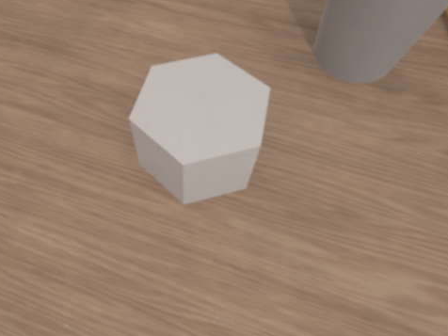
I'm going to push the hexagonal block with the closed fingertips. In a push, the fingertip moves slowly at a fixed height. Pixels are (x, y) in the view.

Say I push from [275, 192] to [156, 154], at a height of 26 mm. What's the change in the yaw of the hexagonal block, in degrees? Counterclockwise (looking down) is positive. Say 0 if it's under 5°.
-48
